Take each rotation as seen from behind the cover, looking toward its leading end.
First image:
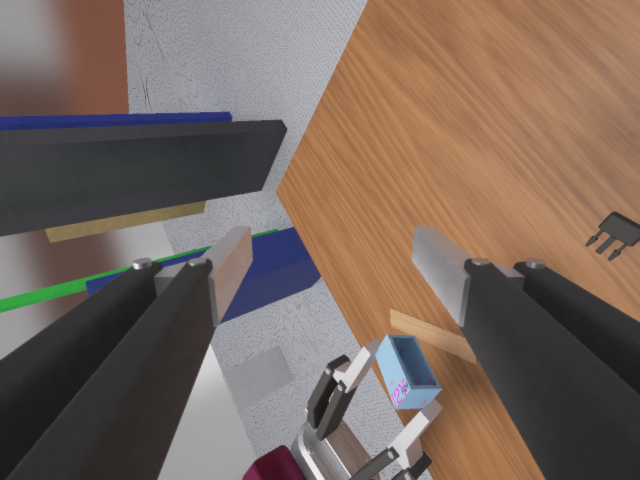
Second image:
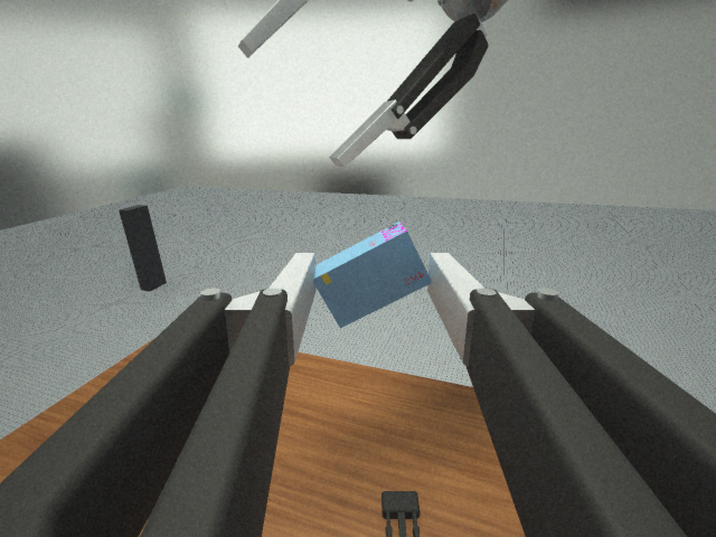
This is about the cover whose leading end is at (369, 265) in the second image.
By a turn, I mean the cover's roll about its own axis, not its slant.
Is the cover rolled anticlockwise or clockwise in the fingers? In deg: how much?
28° anticlockwise
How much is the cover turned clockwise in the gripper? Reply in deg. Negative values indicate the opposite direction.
-28
